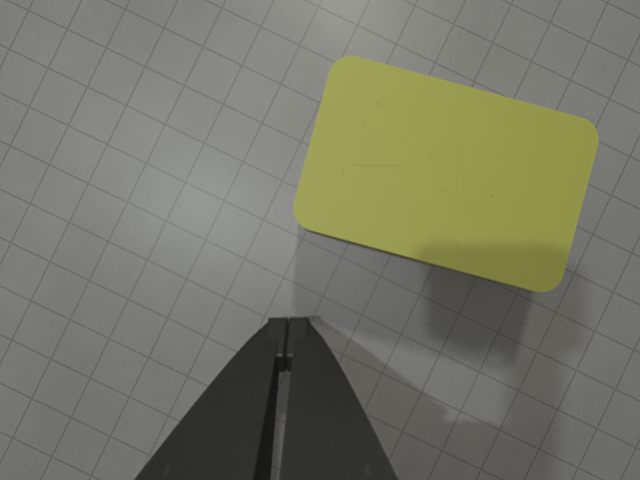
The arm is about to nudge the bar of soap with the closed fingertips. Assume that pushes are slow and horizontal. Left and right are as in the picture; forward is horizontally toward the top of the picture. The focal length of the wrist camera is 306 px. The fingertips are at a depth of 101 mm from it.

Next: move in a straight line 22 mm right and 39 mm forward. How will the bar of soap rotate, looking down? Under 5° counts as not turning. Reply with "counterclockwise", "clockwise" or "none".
clockwise
